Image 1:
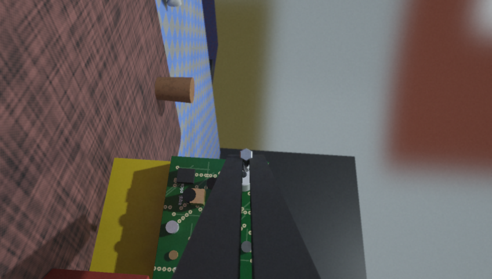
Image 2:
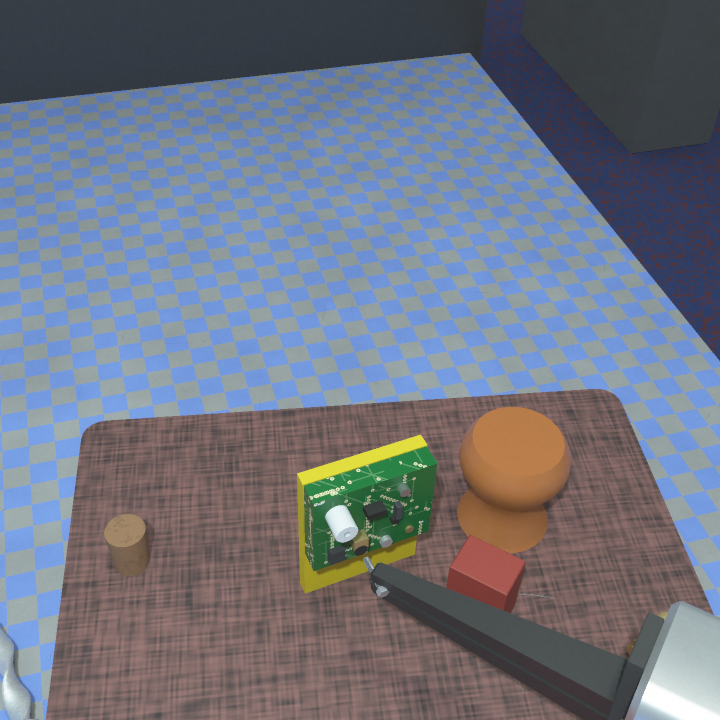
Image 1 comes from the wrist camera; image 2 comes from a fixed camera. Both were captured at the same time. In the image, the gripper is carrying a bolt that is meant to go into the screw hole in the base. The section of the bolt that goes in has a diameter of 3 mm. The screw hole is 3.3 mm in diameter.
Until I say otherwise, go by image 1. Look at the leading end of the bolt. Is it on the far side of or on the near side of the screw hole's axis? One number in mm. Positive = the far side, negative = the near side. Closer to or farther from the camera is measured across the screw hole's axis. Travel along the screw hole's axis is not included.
-2.1
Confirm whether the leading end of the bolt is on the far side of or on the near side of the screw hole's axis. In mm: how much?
2.1 mm to the near side
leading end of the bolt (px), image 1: (246, 168)
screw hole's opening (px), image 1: (243, 174)
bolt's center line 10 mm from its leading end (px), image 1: (246, 161)
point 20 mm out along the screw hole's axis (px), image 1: (243, 161)
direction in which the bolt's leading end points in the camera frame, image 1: [0.00, 0.37, 0.93]
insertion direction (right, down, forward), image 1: [0.00, 0.37, 0.93]
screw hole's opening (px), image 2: (347, 534)
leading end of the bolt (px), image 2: (365, 558)
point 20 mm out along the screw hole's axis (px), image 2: (365, 570)
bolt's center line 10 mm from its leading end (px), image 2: (375, 577)
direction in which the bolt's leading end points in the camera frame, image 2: [-0.40, -0.64, 0.66]
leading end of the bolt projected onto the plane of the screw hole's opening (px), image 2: (351, 531)
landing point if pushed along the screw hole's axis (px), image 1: (246, 178)
